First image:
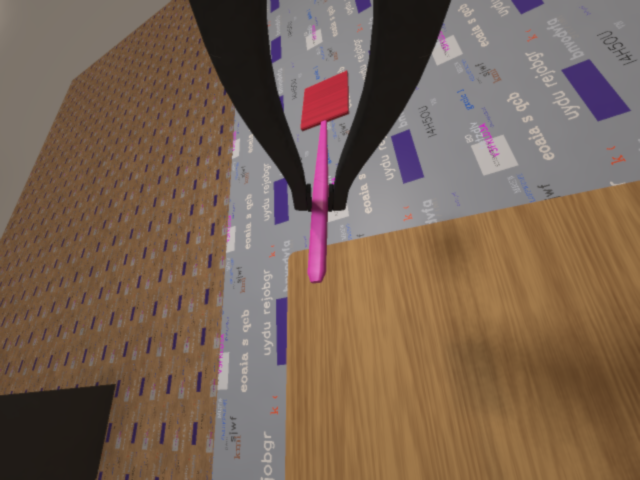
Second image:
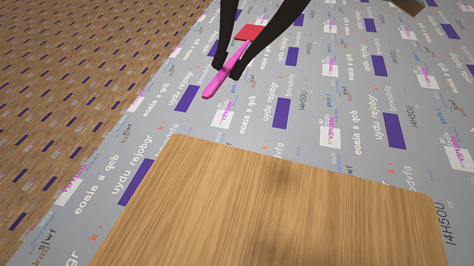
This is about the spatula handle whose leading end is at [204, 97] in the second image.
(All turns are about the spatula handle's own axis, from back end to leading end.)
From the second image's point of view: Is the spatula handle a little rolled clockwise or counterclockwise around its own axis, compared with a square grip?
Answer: Counterclockwise
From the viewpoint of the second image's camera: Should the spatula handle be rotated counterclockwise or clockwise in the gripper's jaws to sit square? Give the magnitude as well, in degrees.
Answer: Clockwise, 25°
